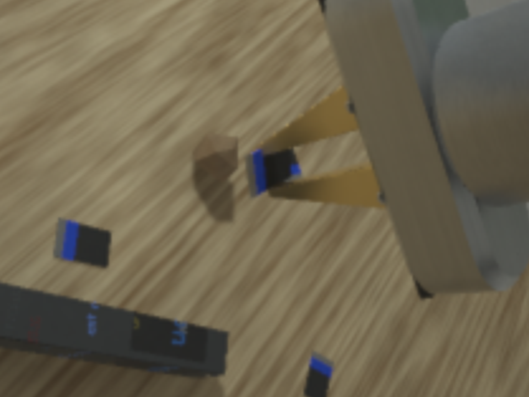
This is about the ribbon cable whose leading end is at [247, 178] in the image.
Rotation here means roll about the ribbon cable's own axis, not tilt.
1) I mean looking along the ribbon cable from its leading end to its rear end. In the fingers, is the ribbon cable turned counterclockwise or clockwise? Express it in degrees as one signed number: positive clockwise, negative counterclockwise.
19.5
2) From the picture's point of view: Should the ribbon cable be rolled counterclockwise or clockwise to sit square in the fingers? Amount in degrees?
counterclockwise, 19.5°
